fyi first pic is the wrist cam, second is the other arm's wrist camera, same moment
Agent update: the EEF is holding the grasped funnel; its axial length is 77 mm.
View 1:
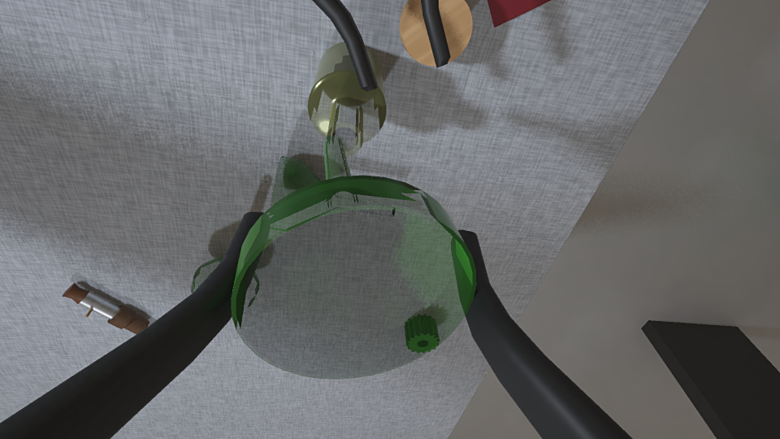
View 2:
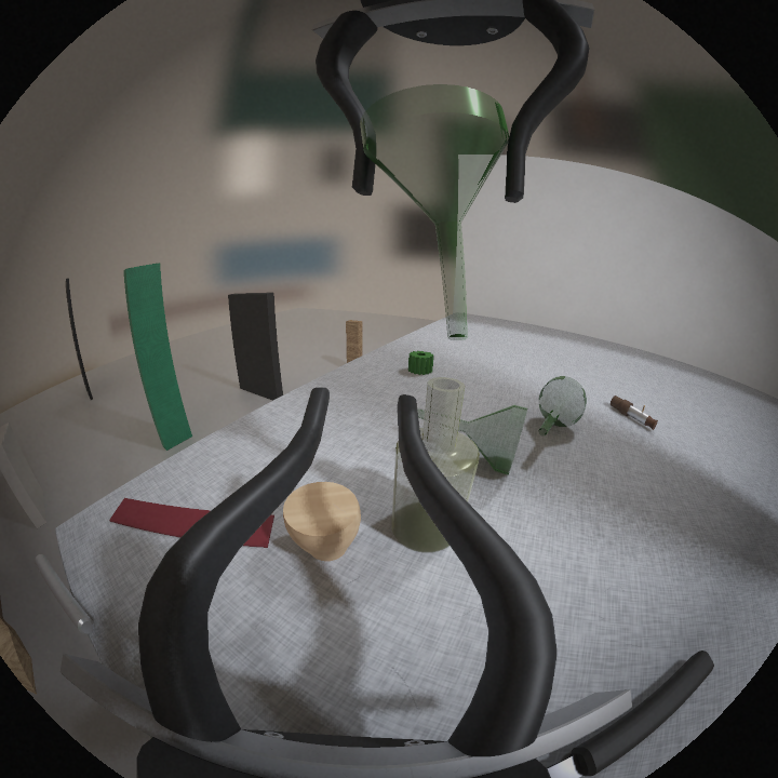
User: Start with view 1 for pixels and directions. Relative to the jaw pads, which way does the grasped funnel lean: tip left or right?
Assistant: Left
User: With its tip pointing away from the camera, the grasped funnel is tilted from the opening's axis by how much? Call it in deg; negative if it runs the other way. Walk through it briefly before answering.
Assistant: If it were straight, the grasped funnel would be seen about 27° from end-on
It's seen about 24° from end-on
Its rear end leans 27 - 24 = 3° closer to the camera, so its tip points farther from the camera
So: 3
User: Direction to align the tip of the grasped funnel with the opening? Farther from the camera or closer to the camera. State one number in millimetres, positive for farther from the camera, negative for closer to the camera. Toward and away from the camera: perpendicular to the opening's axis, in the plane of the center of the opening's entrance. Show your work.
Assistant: View 1: tip at [332, 144], opening at [345, 139]
View 2: tip at [457, 338], opening at [446, 384]
Let g be the gap along the axis, d the offset away from view 1's camera, and s the offset to the right in view 1
s ≈ -4.4 mm
In view 1 it looks 2.1 mm out along the axis: 0.44 g + 0.9 d + 0.03 s = 2.1
In view 2 it looks 16.1 mm out along the axis: 0.93 g + 0.36 d + 0.09 s = 16.1
Solving: g = 20.7 mm, d = -7.6 mm
So: 7.6
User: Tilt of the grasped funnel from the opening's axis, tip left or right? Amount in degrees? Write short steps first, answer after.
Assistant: Tip at [332, 144]
50 mm back along its center line: [346, 225]
If it were straight, that would be at [320, 234]
The difference has a component of 25.1 px right
At about 3.99 px/mm, that's 25.1 / 3.99 = 6.3 mm
Its rear end leans asin(6.3 / 50) = 7° that way, so its tip points left
So: Left, 7°
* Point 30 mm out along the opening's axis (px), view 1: [341, 177]
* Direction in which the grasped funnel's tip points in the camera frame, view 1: [-0.19, -0.57, 0.80]
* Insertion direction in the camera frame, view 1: [-0.06, -0.61, 0.79]
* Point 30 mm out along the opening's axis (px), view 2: [453, 307]
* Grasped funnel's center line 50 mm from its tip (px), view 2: [444, 191]
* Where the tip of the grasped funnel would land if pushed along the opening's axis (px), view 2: [451, 393]
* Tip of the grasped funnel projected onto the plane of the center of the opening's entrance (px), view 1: [336, 120]
